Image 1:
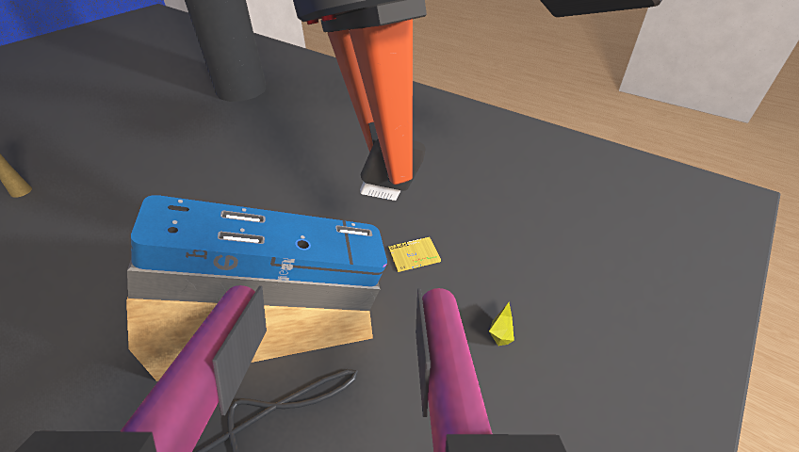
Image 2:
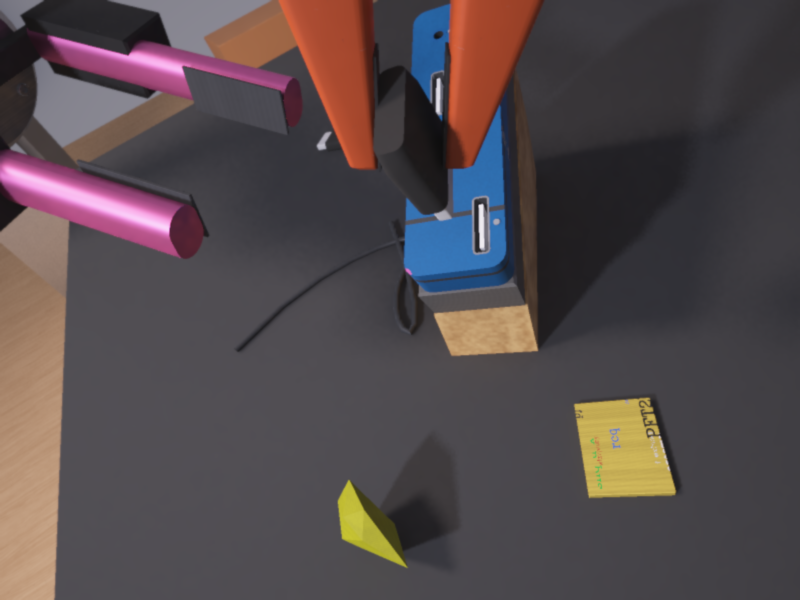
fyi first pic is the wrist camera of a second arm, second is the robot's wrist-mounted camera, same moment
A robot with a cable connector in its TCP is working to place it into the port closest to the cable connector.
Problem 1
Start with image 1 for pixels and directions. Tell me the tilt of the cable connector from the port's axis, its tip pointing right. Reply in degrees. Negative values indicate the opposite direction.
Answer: -3
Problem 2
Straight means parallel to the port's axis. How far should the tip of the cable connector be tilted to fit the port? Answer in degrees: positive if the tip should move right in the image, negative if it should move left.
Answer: +3°
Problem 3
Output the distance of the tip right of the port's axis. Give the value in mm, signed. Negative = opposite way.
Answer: +4
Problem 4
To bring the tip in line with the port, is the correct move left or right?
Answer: Left
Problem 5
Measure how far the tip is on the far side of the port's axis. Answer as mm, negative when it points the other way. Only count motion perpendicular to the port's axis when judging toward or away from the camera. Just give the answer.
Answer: -1
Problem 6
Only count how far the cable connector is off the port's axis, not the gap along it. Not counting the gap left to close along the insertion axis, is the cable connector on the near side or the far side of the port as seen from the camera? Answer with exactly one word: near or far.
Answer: near
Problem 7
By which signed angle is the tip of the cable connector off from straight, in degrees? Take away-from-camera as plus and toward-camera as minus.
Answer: +3°
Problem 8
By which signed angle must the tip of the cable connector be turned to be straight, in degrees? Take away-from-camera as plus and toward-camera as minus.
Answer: -3°
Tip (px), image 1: [378, 194]
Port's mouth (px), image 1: [354, 231]
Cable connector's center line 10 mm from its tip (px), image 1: [385, 180]
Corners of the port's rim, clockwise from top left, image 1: [336, 226], [370, 230], [371, 235], [337, 231]
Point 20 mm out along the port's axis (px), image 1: [365, 202]
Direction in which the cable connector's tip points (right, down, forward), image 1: [-0.39, 0.68, 0.62]
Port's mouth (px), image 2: [480, 224]
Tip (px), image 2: [446, 188]
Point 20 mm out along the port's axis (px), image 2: [464, 190]
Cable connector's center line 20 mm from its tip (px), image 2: [415, 144]
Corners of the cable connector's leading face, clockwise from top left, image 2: [439, 159], [453, 155], [453, 218], [438, 221]
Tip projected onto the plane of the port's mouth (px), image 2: [471, 236]
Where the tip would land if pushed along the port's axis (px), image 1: [361, 235]
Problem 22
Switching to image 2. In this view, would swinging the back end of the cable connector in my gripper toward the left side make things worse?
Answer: Yes
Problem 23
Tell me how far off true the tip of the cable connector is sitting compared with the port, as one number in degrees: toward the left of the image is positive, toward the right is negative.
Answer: -4°
